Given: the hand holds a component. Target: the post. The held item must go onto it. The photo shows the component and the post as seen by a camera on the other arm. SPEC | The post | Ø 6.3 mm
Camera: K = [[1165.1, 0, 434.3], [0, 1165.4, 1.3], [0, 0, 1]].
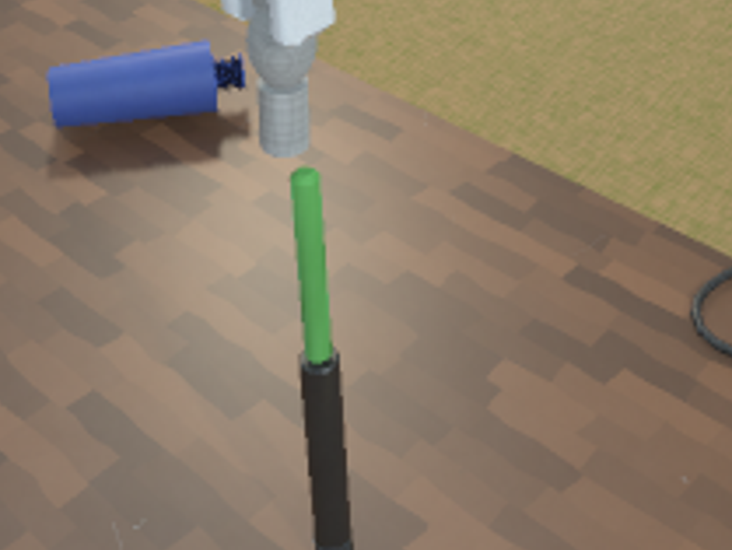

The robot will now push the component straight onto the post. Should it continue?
Not yet. Tilt the component's back end 3° to the left, pivoting on its bottom. Shift the component 3.6 mm to the right and 5.6 mm nearer to the camera. Then push it straight on.
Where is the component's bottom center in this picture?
(285, 144)
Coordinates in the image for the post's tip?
(304, 171)
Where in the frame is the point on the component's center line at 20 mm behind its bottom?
(282, 61)
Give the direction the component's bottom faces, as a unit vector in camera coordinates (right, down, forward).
[-0.03, 0.90, 0.44]
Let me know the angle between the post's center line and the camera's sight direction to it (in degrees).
53°
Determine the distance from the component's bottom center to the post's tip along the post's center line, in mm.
3.2 mm
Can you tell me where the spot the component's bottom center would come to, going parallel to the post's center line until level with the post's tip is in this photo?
(286, 156)
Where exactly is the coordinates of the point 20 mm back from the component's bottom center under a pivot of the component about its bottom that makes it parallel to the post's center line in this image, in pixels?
(277, 63)
